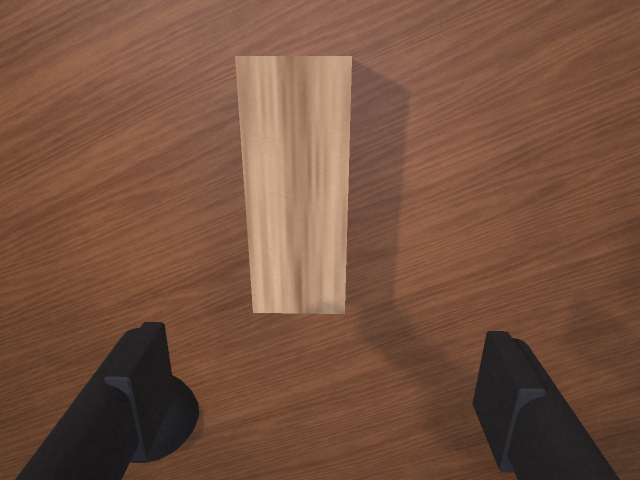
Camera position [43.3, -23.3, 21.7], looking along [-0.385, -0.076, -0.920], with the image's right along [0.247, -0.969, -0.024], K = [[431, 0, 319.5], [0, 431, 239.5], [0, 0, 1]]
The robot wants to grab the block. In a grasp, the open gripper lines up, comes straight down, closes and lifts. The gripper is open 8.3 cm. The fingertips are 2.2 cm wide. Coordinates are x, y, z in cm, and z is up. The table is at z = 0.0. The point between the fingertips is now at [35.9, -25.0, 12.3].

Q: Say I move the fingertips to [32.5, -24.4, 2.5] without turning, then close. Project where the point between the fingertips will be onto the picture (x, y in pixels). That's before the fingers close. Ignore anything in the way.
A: [298, 286]

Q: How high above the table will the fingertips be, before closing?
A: 2.5 cm

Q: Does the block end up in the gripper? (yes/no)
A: yes
